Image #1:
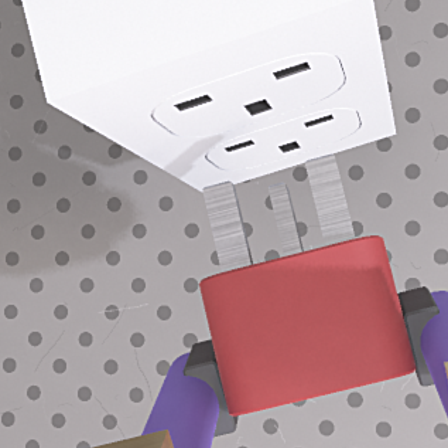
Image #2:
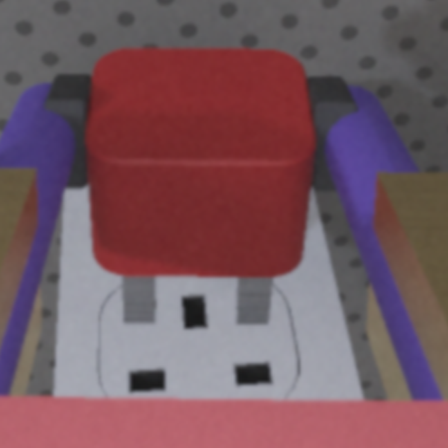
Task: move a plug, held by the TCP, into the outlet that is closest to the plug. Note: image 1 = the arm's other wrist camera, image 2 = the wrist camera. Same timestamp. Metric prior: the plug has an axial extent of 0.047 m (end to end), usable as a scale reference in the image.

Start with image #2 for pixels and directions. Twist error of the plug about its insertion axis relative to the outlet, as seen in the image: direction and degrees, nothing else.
clockwise 4°
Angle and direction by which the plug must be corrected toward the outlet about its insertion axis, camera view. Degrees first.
4° counterclockwise
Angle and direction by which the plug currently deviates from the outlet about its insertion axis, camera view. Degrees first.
4° clockwise
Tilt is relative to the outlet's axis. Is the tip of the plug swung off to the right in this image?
No.
